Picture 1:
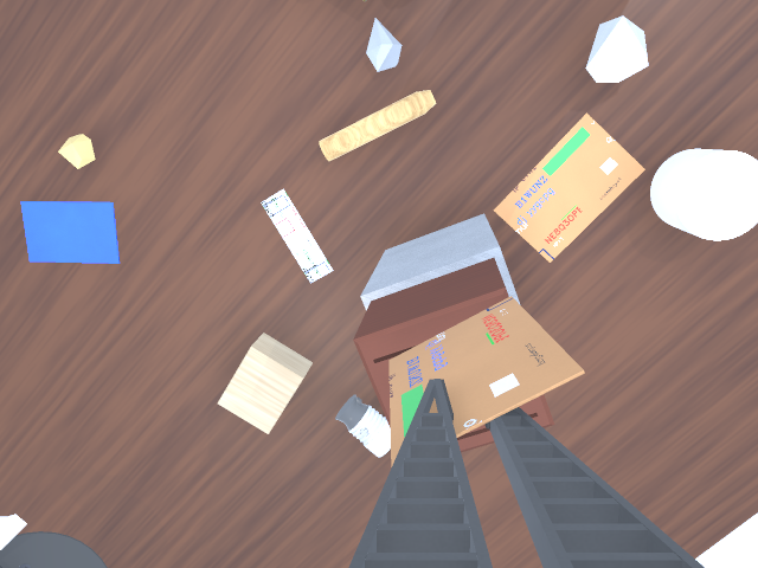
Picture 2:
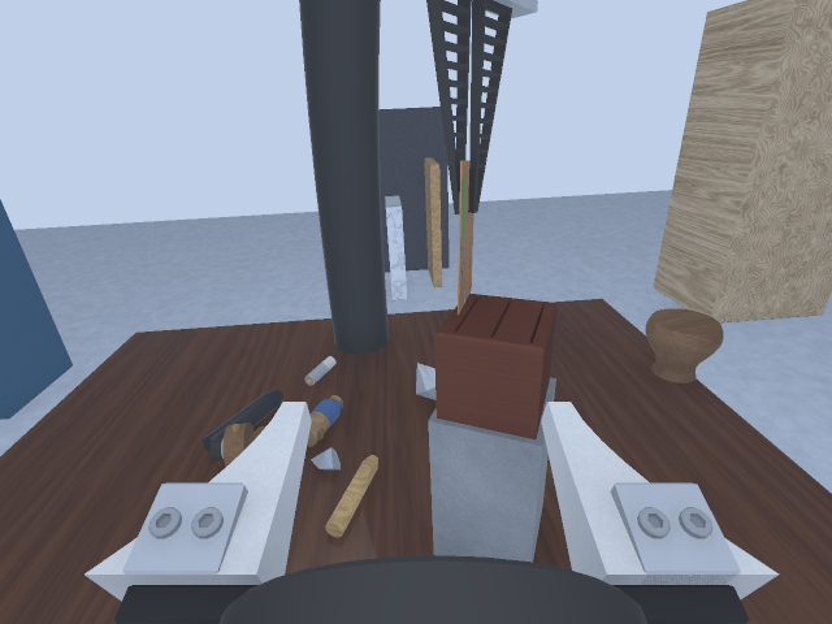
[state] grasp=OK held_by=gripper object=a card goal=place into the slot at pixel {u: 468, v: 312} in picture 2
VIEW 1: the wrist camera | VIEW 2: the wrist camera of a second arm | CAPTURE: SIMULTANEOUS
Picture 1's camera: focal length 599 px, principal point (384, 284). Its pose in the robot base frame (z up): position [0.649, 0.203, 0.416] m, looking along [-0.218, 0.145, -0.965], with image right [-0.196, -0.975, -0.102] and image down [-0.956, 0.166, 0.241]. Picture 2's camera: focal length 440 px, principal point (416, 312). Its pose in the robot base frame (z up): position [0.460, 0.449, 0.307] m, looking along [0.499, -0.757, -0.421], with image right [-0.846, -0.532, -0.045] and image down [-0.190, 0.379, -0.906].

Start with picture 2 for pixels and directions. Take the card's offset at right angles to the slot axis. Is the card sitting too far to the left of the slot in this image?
Yes

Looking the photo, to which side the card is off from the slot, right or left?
Left

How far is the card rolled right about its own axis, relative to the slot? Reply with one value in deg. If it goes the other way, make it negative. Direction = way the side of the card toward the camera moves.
+7

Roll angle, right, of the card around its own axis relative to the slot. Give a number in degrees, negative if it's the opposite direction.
+7

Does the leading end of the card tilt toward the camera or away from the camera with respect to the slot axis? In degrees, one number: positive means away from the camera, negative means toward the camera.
-6

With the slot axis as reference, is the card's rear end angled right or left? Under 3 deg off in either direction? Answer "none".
none

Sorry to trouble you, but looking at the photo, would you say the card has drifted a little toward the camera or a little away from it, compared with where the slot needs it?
away

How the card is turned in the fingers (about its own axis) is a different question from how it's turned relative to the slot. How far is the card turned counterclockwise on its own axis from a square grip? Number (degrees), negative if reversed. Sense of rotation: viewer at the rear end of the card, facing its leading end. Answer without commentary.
+29
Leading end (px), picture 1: (449, 329)
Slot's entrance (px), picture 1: (436, 340)
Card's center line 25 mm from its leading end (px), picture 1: (457, 348)
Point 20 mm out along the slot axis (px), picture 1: (436, 358)
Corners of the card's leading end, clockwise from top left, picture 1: (391, 358), (508, 297), (509, 299), (392, 360)
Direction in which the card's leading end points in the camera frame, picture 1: [0.00, -0.19, 0.98]
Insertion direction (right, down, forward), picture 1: [0.10, -0.24, 0.97]
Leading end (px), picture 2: (464, 301)
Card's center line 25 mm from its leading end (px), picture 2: (465, 263)
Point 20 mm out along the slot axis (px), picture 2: (468, 283)
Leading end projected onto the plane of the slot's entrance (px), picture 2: (464, 307)
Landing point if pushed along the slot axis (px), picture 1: (449, 325)

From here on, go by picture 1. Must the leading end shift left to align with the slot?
Yes

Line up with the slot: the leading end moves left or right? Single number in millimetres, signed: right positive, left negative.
-5.0

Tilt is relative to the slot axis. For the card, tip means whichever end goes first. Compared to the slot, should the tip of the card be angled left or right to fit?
Right.

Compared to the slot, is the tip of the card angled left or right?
Left.
